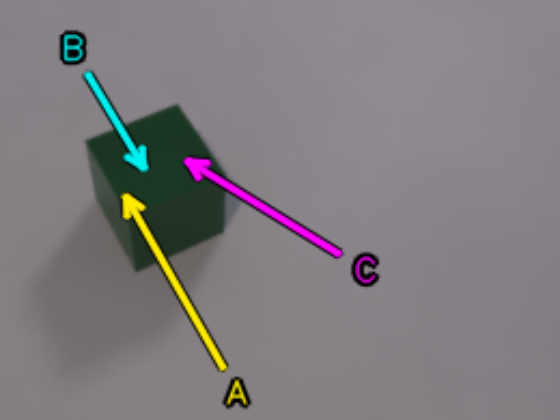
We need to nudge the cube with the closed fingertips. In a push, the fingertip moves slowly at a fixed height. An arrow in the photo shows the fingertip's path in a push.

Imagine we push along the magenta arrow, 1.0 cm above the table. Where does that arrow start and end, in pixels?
From [338, 253] to [188, 161]

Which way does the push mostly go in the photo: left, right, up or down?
left

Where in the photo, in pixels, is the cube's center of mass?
[156, 187]

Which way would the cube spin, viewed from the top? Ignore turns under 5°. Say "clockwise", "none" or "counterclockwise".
counterclockwise
